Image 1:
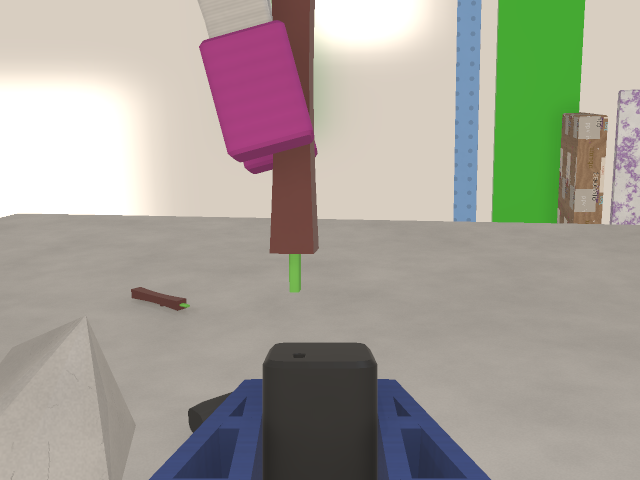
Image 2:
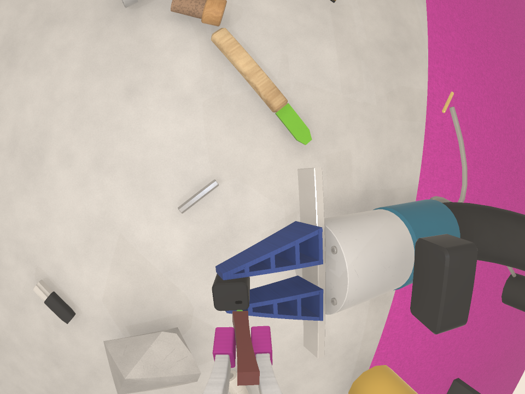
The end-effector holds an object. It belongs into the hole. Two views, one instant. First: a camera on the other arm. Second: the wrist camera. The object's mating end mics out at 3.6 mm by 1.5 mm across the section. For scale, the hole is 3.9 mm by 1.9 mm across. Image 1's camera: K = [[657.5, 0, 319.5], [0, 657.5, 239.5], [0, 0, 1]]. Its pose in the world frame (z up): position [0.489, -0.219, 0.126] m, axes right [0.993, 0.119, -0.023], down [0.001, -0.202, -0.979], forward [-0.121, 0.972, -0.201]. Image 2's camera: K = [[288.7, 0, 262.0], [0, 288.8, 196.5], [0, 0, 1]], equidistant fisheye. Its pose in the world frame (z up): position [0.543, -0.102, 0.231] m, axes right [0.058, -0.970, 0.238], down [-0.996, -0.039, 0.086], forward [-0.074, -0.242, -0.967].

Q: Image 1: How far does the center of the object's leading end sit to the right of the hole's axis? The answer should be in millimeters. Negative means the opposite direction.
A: -1
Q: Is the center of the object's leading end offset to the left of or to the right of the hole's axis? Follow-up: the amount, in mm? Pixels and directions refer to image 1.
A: 1 mm left
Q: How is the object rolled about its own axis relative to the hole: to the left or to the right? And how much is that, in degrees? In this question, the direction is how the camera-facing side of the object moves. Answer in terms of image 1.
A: 5° left
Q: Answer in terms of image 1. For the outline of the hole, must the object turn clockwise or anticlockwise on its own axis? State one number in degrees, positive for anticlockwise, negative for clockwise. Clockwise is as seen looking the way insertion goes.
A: 5
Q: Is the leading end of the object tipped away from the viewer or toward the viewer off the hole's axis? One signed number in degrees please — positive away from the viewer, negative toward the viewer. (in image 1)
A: 5
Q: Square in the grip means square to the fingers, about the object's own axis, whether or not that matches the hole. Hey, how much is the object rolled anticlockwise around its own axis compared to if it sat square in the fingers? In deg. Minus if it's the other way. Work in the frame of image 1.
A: -4
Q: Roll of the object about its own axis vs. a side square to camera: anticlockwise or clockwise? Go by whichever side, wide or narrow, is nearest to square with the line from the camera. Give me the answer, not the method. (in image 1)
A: clockwise
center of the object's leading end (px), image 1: (295, 290)
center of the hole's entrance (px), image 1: (299, 355)
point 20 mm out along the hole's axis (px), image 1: (299, 221)
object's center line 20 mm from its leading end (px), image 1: (294, 154)
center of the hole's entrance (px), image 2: (238, 302)
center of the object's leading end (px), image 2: (239, 311)
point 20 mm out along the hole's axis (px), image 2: (236, 320)
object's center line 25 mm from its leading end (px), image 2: (242, 336)
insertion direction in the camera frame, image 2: [-0.03, -0.08, 1.00]
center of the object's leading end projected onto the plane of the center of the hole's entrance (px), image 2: (240, 303)
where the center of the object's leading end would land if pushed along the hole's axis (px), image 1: (295, 356)
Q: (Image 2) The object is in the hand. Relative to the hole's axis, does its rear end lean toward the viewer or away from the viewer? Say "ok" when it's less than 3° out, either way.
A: ok
